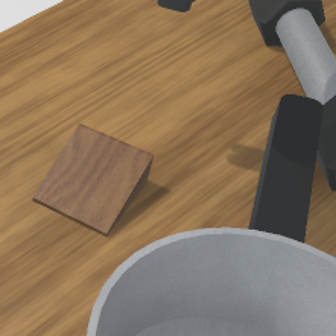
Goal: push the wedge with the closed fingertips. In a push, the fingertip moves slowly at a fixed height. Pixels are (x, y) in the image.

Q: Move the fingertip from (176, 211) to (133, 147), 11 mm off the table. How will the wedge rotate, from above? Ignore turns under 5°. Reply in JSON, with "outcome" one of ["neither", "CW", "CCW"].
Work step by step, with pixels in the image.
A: In the image, it goes mostly up.
The center of mass is at (97, 175).
The push's line passes right of the center of mass.
Pushing up, right of the center of mass, turns it counterclockwise.
Answer: {"outcome": "CCW"}
